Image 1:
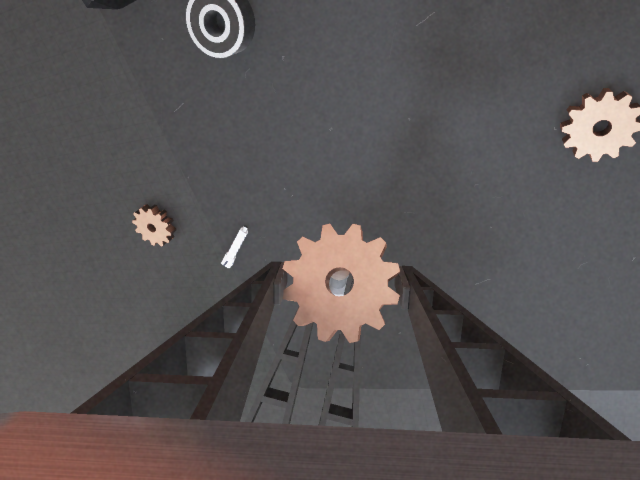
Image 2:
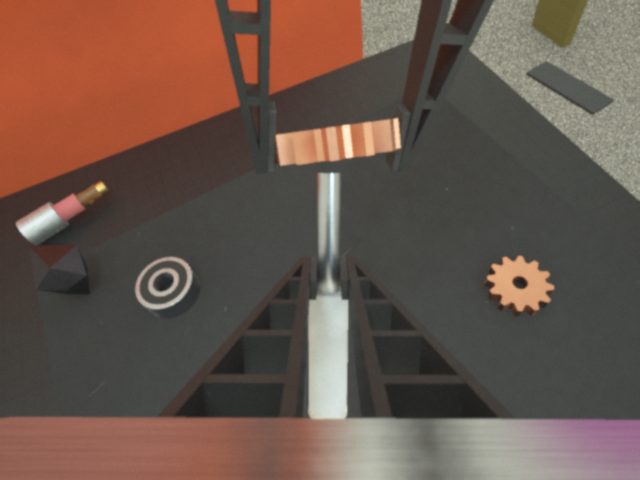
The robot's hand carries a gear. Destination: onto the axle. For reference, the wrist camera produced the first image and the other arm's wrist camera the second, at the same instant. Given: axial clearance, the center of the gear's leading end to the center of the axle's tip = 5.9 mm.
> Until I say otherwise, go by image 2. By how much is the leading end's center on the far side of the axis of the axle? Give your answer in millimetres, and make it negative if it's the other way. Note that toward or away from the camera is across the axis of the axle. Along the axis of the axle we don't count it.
-5.6
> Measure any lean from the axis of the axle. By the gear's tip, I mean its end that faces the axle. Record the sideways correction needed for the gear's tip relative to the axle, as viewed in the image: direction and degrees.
Left, 7.5°
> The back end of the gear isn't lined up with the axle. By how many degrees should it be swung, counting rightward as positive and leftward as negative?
+7.5°
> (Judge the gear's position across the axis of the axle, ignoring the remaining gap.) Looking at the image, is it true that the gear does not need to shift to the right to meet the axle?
Yes
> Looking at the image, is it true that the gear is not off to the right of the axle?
No
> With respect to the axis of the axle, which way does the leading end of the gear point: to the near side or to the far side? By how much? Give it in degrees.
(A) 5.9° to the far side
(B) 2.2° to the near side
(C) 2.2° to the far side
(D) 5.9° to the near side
C
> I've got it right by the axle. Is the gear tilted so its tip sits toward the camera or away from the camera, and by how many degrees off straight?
Tip away from the camera, 2.2°
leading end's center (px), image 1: (342, 283)
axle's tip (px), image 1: (339, 269)
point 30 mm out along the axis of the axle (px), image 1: (340, 258)
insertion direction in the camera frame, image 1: [0.03, 0.18, 0.98]
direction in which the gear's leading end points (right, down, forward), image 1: [0.17, 0.18, 0.97]
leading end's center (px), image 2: (336, 155)
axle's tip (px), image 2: (328, 172)
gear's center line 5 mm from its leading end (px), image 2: (335, 140)
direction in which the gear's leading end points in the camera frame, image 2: [0.13, 0.96, 0.24]
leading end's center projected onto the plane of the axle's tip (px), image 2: (336, 173)
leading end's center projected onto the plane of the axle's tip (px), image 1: (342, 285)
